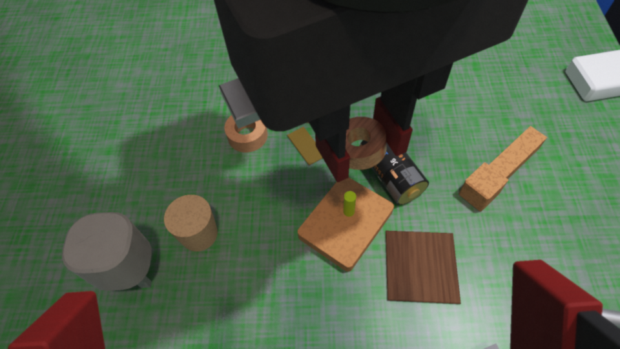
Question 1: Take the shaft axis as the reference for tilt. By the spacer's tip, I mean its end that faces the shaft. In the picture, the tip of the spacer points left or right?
right
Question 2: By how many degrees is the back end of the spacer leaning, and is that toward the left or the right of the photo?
7.7°, toward the left.
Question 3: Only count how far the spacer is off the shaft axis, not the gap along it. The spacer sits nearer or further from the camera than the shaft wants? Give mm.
Further, 2 mm.
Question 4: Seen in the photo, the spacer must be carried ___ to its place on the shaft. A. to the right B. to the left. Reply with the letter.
B
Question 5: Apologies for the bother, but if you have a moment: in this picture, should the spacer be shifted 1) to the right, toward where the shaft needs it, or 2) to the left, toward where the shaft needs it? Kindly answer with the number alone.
2
